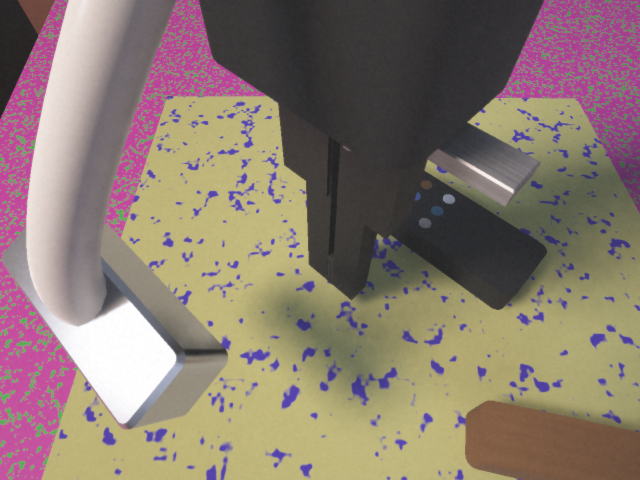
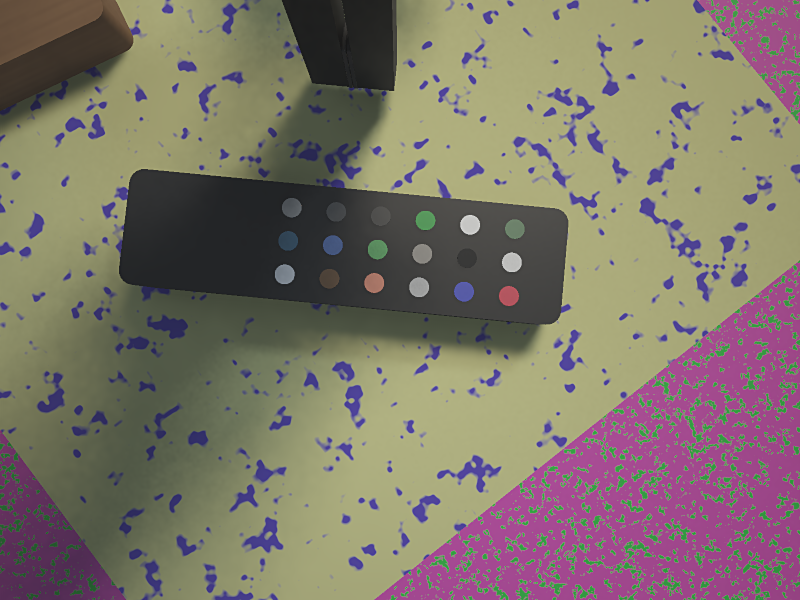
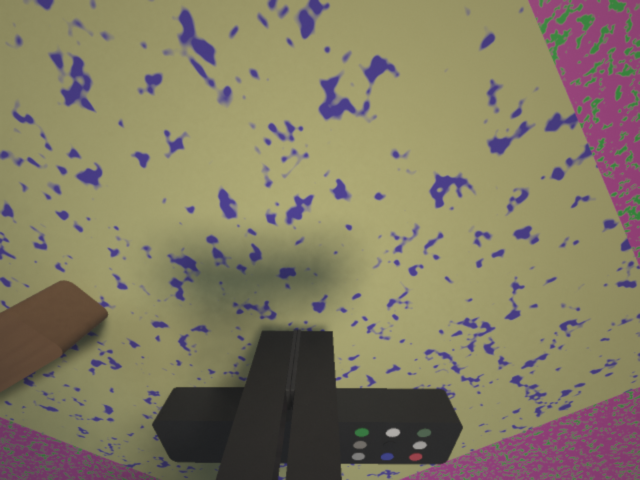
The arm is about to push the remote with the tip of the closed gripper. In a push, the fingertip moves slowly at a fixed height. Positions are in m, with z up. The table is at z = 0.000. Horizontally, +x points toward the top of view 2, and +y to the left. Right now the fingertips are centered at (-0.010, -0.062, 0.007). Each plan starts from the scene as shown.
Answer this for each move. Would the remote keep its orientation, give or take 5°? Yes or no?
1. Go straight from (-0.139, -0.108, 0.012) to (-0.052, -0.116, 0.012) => No
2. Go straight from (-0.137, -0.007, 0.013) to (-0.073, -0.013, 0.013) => No
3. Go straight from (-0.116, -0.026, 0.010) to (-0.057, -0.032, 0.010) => No
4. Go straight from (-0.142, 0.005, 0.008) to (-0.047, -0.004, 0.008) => No
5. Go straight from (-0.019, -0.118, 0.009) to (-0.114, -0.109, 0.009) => No
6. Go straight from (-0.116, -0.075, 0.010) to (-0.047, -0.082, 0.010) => No
